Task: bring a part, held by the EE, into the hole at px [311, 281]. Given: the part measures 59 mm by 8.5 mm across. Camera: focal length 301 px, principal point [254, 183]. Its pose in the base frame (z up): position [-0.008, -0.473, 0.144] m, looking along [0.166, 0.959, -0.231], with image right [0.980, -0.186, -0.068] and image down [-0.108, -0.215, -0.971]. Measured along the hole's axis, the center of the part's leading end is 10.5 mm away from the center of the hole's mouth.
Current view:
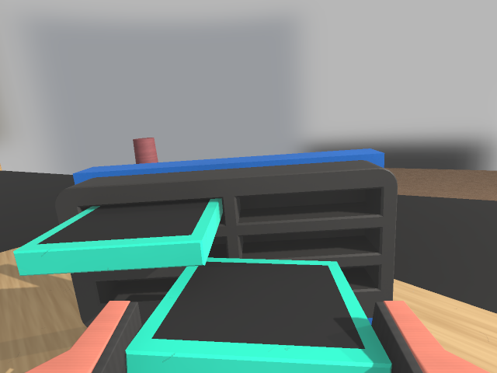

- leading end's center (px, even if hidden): [264, 268]
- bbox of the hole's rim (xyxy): [242, 266, 379, 296]
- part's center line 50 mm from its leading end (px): [256, 348]
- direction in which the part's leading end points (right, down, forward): [0.07, -0.12, 0.99]
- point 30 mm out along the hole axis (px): [325, 327]
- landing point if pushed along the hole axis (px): [263, 256]

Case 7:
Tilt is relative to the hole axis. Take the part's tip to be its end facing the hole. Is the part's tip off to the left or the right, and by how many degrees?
The right, 2°

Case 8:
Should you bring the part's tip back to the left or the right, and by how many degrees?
The left, 2°

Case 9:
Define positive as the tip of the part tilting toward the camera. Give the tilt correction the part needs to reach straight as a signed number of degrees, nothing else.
7

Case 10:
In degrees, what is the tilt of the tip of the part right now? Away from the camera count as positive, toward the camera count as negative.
+7°

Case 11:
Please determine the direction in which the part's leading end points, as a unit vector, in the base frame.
[0.24, 0.96, -0.12]

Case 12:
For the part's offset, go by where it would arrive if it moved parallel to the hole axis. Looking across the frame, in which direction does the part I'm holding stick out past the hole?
To the left.

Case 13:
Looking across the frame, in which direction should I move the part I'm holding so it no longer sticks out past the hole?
To the right.

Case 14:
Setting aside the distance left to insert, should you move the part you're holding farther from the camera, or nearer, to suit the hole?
Farther

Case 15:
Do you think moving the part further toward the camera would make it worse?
Yes

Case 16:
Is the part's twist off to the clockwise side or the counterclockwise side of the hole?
clockwise

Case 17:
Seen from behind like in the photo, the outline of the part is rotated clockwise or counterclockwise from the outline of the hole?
clockwise

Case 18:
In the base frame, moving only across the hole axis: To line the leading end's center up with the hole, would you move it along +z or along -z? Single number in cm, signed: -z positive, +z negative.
+1.4

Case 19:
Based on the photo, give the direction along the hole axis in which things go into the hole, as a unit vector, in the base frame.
[0.19, 0.98, 0.00]

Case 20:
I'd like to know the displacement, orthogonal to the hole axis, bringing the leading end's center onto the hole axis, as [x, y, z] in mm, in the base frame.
[20.6, -4.1, -13.8]
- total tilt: 7 deg
